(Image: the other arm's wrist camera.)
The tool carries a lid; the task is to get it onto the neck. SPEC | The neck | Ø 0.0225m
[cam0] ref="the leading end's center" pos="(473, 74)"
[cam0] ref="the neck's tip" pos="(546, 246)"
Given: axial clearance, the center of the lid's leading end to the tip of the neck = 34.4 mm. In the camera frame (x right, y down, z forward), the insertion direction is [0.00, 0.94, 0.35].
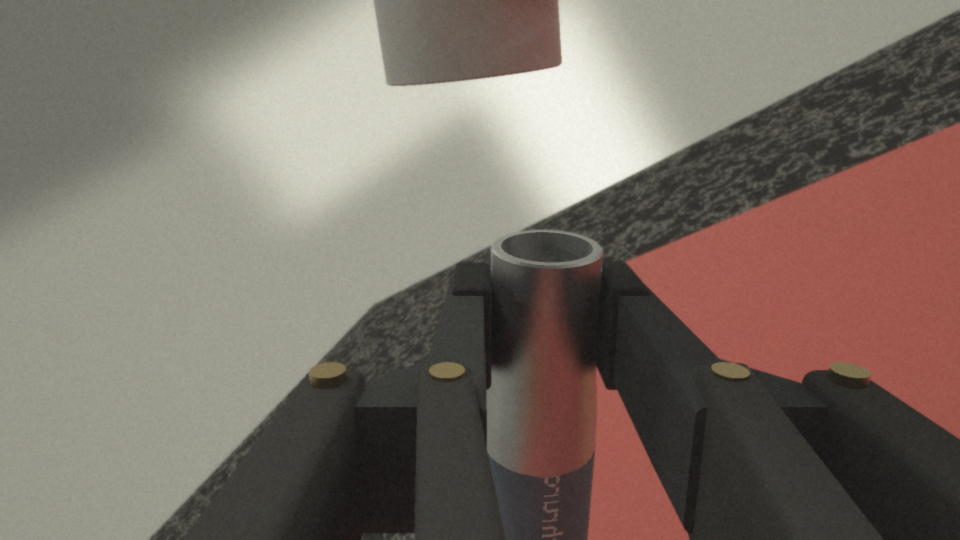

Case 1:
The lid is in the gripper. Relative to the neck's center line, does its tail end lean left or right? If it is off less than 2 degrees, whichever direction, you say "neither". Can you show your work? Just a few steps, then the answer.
Leading end at (473, 74)
10 mm back along its center line: (466, 3)
If it were straight, that would be at (473, 3)
The difference has a component of 7.5 px left
At about 6.78 px/mm, that's 7.5 / 6.78 = 1.1 mm
Its tail end leans asin(1.1 / 10) = 6° that way, so its leading end points right
=> left
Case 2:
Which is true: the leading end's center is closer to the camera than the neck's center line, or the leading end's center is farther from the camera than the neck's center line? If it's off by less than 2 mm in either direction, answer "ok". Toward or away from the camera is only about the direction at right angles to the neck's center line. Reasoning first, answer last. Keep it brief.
Leading end at (473, 74), neck at (546, 246)
Gap along the axis ≈ 34.4 mm
Pushed straight on, it lands at (474, 281)
Its miss has a component of 37.2 px closer to the camera
Scale that way ≈ 1.9 px/mm
Offset = 37.2 / 1.9 = 19.6 mm
=> closer
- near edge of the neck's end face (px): (549, 265)
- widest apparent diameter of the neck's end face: 107 px
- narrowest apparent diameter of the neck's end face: 35 px
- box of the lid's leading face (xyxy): [386, 64, 561, 86]
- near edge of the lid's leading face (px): (466, 80)
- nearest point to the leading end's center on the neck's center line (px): (554, 67)
